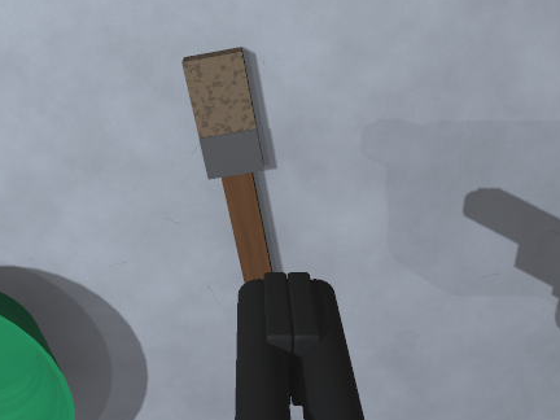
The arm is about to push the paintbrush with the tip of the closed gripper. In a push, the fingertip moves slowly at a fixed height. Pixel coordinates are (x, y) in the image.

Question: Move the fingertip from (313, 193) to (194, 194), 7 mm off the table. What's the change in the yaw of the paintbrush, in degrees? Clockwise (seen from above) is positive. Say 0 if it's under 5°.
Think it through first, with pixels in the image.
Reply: In the image, it goes mostly left.
The center of mass is at (237, 177).
The push's line passes below the center of mass.
Pushing left, below the center of mass, turns it clockwise.
Answer: 34
